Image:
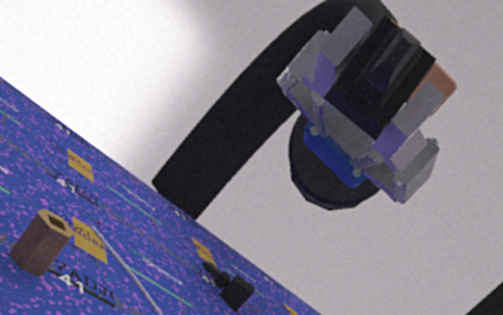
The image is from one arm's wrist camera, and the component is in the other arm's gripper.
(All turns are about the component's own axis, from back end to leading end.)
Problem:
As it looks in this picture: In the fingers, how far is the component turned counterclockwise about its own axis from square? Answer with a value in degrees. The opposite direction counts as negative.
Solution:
5

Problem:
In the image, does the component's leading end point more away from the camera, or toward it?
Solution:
toward

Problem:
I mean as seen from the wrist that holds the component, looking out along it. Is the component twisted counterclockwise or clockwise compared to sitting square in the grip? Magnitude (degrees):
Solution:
5° clockwise
